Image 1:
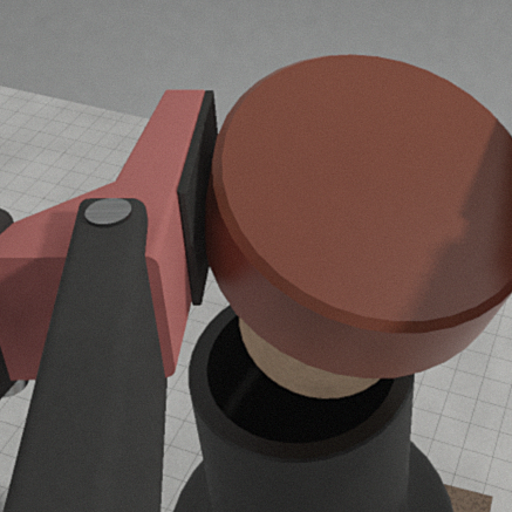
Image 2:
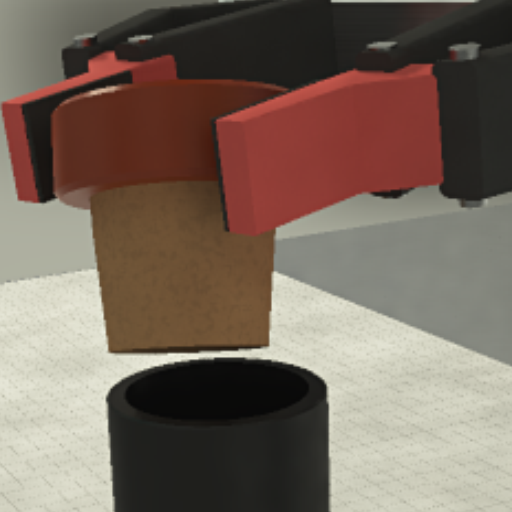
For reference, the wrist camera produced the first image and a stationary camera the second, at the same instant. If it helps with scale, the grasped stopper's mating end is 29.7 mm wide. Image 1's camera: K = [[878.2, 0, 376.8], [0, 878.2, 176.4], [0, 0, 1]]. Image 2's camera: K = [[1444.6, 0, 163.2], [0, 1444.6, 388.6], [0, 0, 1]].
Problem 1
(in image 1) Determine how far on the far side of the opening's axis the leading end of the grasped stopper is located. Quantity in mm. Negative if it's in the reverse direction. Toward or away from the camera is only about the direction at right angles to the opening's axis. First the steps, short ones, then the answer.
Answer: Image 1: lower end at (322, 319), opening at (302, 361)
Image 2: lower end at (188, 349), opening at (216, 389)
Let g be the gap along the axis, d the offset away from image 1's camera, and s the offset to the right in image 1
s ≈ 3.5 mm
In image 1 it looks 6.2 mm out along the axis: 0.62 g + 0.78 d - 0.02 s = 6.2
In image 2 it looks 6.7 mm out along the axis: 0.95 g - 0.24 d + 0.2 s = 6.7
Solving: g = 7.0 mm, d = 2.5 mm
So: 2.5
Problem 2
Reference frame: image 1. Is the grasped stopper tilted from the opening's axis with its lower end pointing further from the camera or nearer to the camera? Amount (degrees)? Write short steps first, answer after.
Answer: Lower end at (322, 319)
30 mm back along its center line: (366, 215)
If it were straight, that would be at (316, 171)
The difference has a component of 37.4 px nearer to the camera
At about 4.92 px/mm, that's 37.4 / 4.92 = 7.6 mm
Its rear end leans asin(7.6 / 30) = 15° that way, so its lower end points further from the camera
So: Further, 15 degrees
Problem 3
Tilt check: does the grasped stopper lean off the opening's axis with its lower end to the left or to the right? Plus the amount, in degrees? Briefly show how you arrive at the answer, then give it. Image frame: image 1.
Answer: Lower end at (322, 319)
30 mm back along its center line: (366, 215)
If it were straight, that would be at (316, 171)
The difference has a component of 46.8 px to the right
At about 7.52 px/mm, that's 46.8 / 7.52 = 6.2 mm
Its rear end leans asin(6.2 / 30) = 12° that way, so its lower end points to the left
So: Left, 12 degrees
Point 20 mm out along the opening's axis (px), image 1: (296, 273)
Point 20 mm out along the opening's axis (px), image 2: (211, 270)
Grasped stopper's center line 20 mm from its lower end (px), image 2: (183, 226)
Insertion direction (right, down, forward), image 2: [0.05, 0.95, 0.31]
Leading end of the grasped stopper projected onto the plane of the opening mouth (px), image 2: (190, 390)
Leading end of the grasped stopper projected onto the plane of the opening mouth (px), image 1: (323, 347)
